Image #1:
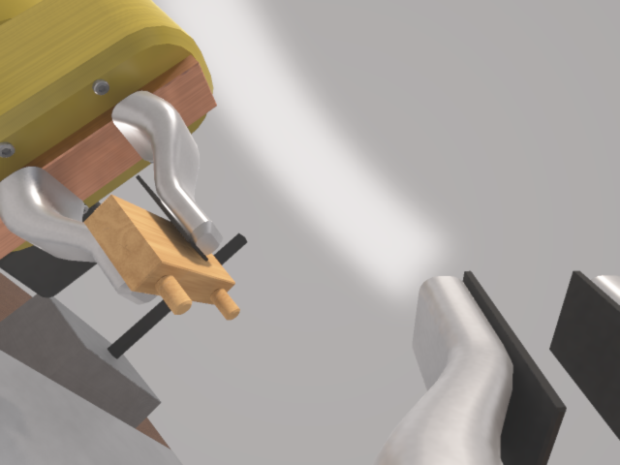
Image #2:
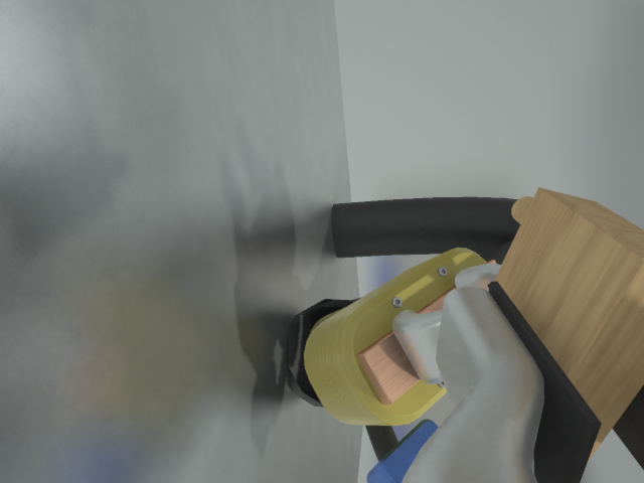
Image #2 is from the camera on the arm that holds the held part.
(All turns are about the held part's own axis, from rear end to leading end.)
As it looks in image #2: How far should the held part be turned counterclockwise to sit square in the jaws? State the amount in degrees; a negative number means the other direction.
14

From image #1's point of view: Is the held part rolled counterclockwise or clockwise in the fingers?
Counterclockwise

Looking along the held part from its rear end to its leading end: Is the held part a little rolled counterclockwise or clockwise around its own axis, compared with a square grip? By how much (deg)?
Clockwise, 14 degrees

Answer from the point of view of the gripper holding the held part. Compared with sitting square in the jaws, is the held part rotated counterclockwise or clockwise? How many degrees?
Clockwise, 14 degrees
